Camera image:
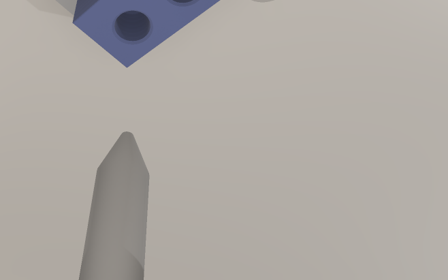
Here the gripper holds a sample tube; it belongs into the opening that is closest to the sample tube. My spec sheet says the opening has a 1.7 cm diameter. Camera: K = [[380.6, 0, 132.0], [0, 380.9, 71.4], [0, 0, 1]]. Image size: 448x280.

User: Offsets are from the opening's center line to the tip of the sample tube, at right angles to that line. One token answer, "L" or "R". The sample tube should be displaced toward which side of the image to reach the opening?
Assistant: R
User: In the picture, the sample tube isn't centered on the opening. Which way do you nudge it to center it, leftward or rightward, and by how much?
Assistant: Rightward, 2.1 mm
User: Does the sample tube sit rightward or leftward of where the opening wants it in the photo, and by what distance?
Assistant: Leftward, 2.1 mm
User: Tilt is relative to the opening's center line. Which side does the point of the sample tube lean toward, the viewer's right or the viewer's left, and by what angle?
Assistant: The viewer's right, 5°
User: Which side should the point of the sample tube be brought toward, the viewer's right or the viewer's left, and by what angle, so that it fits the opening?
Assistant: The viewer's left, 5°
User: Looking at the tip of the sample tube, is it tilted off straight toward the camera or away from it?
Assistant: Toward
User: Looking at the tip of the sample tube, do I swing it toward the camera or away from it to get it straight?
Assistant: Away
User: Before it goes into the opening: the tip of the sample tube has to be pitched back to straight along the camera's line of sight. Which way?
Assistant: Away from the lens
